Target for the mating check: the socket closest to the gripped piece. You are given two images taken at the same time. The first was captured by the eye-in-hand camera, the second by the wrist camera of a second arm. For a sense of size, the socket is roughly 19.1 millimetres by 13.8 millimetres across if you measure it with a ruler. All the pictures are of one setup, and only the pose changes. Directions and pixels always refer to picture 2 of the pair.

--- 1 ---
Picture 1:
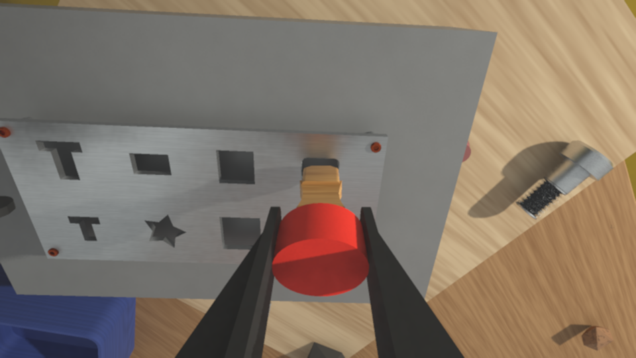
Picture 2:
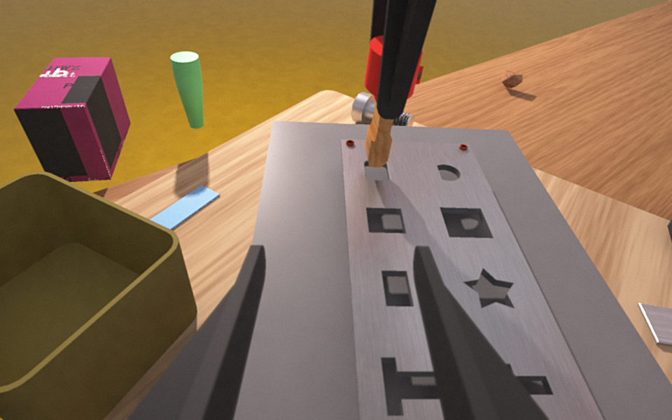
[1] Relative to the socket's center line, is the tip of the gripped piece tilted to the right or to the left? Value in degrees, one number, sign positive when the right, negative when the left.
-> -2
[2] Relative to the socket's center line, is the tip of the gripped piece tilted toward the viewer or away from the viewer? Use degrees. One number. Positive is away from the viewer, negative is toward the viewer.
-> +1
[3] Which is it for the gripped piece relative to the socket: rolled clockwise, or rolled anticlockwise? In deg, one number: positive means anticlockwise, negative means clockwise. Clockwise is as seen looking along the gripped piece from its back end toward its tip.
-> +3
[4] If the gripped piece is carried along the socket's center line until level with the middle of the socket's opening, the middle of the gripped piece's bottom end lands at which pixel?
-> (373, 169)
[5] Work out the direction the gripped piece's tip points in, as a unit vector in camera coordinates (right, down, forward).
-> [-0.09, 0.73, 0.67]

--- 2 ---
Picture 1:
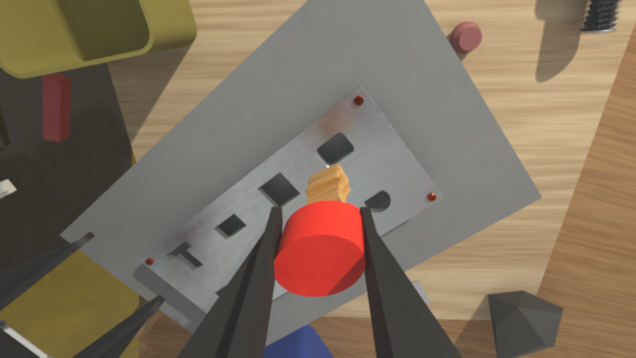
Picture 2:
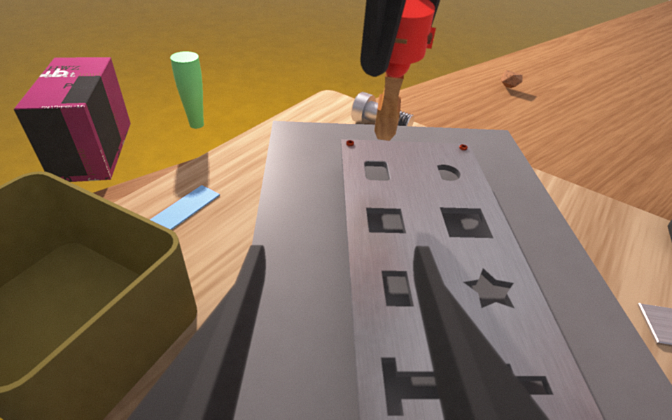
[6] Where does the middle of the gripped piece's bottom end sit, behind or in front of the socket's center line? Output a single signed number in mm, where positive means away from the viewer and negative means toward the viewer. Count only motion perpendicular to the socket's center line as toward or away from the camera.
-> -3.4
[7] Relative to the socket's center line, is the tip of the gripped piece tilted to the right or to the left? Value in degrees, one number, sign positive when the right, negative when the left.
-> 0
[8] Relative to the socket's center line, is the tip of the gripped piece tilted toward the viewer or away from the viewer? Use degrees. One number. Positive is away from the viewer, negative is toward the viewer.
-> +3
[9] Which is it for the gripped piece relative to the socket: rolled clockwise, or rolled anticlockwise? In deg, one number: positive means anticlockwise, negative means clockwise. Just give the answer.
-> -10
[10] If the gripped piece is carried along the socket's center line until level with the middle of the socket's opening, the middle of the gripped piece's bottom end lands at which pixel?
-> (378, 173)
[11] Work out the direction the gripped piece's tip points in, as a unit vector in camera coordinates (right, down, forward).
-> [-0.06, 0.72, 0.70]

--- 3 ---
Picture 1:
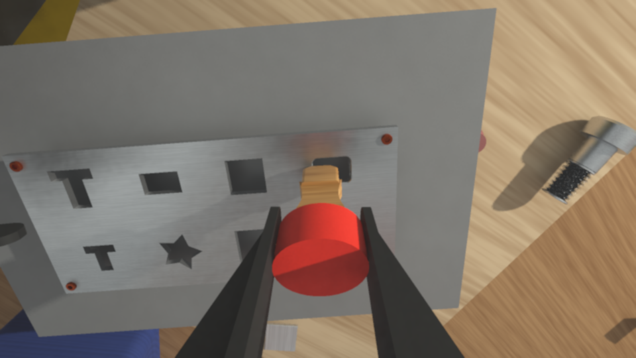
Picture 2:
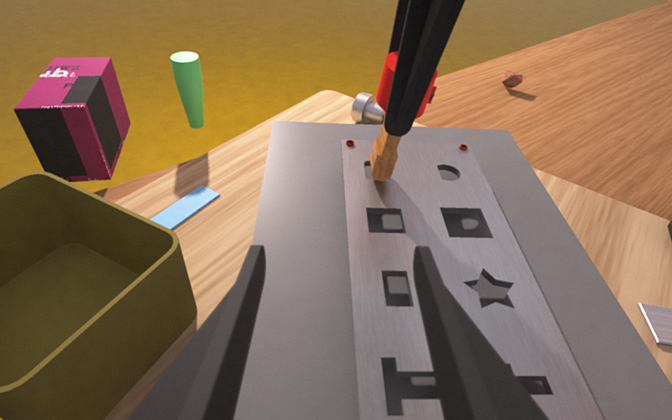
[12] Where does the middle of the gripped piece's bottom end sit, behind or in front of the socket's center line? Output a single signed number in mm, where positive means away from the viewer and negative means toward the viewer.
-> -5.5
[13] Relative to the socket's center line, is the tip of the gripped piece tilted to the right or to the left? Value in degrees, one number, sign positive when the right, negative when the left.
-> -6
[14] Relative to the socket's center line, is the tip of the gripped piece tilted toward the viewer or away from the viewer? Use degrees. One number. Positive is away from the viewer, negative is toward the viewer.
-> +1
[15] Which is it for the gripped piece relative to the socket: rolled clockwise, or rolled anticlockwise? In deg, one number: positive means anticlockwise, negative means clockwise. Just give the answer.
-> 0
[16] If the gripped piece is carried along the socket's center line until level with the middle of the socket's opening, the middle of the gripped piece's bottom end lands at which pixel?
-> (377, 175)
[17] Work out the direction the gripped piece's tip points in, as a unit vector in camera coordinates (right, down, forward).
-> [-0.17, 0.71, 0.68]

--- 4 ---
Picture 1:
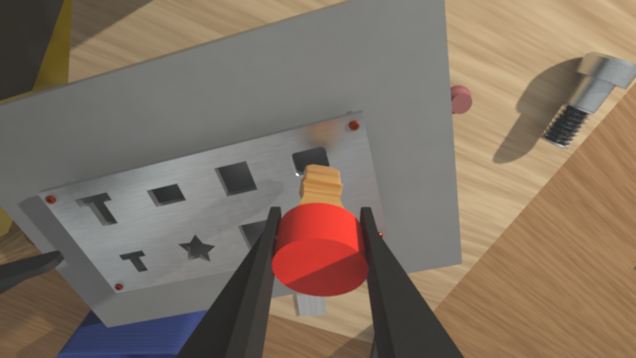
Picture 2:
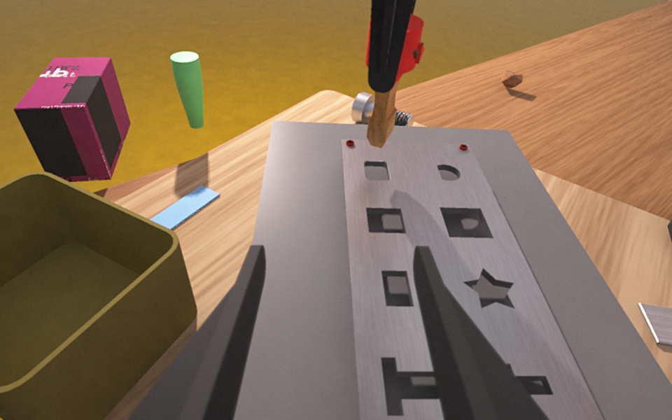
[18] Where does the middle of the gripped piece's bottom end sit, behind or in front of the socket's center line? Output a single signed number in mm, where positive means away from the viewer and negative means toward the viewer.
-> +5.8
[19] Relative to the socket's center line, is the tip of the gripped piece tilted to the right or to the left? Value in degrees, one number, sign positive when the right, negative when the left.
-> 0
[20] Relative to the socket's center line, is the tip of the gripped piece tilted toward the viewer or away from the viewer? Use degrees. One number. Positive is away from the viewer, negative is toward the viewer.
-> 0
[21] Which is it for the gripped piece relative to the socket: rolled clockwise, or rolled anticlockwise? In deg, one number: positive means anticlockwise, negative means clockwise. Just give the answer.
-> -25
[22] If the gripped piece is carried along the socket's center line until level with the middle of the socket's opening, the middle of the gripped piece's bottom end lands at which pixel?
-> (375, 164)
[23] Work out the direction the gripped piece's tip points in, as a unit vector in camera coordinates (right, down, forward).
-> [-0.06, 0.75, 0.66]

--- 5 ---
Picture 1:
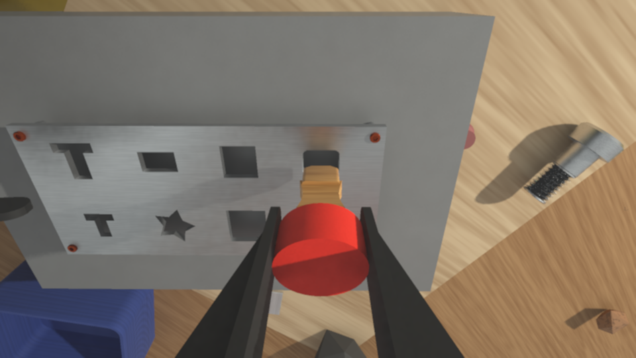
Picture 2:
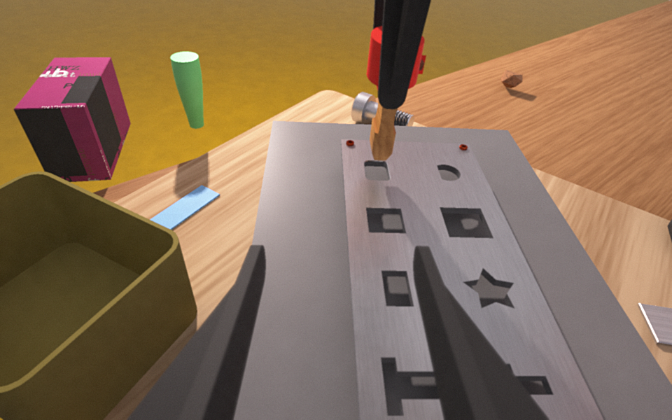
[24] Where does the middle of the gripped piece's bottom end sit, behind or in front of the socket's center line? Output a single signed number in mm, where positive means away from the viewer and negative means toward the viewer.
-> 0.0
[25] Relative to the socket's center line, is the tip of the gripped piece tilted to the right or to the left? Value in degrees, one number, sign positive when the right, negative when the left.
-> 0
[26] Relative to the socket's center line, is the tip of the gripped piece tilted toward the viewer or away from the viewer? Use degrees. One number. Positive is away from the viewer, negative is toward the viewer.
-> 0
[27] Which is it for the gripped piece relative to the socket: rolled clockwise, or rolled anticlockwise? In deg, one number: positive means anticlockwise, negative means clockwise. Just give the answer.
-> 0
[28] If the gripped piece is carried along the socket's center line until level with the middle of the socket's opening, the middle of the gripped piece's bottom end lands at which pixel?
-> (376, 170)
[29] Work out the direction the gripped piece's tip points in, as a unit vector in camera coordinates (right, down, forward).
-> [-0.06, 0.75, 0.66]

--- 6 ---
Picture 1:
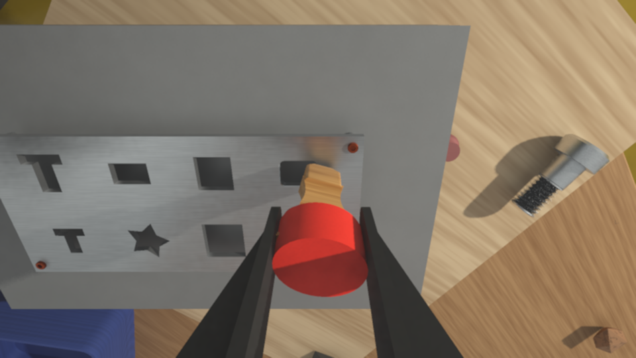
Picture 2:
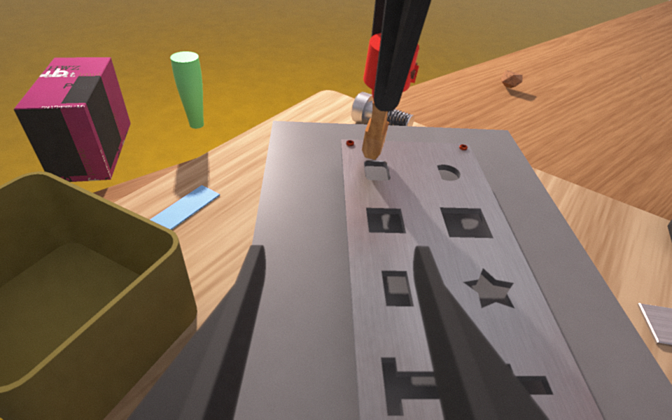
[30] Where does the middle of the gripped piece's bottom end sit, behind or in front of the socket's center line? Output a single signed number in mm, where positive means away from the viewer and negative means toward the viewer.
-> +10.8
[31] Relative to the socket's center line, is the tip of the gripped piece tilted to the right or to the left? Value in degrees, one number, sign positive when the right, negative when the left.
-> -3
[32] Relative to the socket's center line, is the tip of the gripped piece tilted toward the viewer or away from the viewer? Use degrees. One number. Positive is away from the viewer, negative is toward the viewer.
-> 0
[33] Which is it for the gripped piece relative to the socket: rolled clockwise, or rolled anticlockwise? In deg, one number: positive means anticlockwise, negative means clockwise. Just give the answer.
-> -16
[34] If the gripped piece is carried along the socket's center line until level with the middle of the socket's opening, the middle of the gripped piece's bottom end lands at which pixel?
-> (370, 158)
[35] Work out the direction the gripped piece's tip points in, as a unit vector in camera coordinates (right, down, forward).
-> [-0.12, 0.74, 0.66]
